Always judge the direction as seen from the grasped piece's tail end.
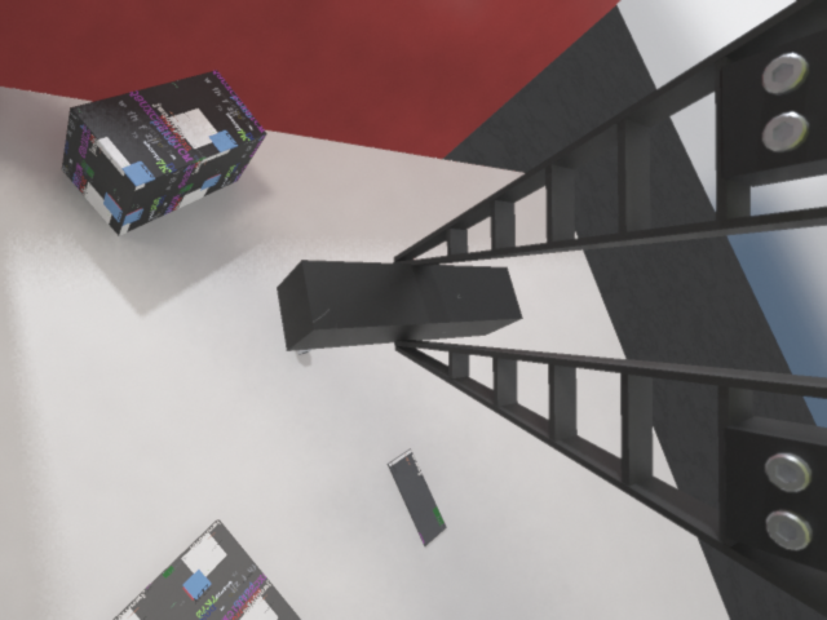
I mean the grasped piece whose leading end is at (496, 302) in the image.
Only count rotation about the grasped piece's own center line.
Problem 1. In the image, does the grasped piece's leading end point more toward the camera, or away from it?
Away
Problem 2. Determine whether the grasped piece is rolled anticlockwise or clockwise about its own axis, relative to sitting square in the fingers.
Anticlockwise
